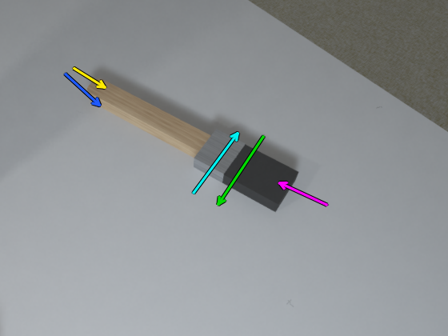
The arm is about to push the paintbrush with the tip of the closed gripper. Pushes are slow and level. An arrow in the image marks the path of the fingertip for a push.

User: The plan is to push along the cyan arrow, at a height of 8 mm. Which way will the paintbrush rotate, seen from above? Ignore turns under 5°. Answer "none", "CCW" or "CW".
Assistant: CCW
